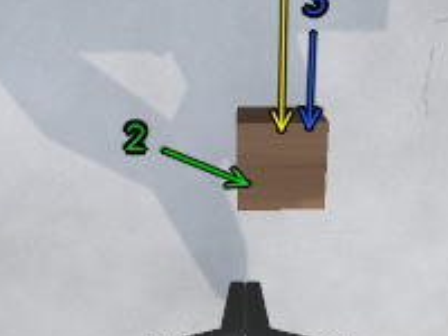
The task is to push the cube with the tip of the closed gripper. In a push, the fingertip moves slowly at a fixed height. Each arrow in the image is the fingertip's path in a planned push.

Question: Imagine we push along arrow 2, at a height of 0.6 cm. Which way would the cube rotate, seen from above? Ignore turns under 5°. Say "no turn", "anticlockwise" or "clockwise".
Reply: anticlockwise
